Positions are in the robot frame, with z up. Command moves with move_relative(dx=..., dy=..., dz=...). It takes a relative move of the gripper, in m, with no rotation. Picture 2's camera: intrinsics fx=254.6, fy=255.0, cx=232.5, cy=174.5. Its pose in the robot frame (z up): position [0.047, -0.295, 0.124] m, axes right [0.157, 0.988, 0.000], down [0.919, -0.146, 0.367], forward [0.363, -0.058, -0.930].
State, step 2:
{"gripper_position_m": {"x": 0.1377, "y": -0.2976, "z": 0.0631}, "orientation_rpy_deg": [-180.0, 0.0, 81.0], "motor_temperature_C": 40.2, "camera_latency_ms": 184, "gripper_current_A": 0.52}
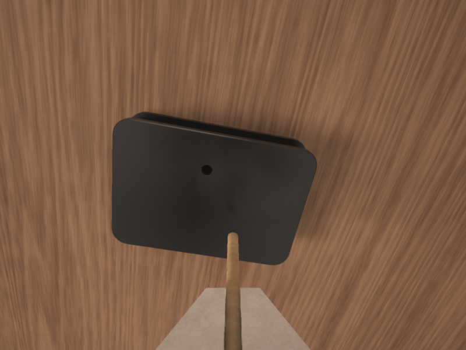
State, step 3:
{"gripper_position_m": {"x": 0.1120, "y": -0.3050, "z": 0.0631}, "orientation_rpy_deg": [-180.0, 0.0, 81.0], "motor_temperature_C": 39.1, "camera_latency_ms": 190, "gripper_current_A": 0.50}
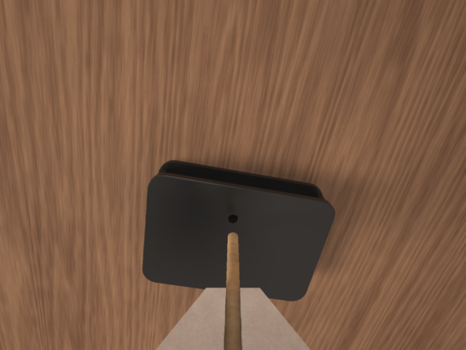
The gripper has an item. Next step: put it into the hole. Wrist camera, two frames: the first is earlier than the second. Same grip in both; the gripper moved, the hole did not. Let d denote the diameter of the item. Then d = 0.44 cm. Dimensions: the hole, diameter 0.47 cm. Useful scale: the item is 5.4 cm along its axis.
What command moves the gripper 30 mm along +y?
move_relative(dx=0.0000, dy=0.0300, dz=0.0000)
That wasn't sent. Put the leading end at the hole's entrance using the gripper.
move_relative(dx=-0.0013, dy=0.0003, dz=-0.0115)
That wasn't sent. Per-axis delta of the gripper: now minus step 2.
{"x": -0.0257, "y": -0.0074, "z": 0.0000}
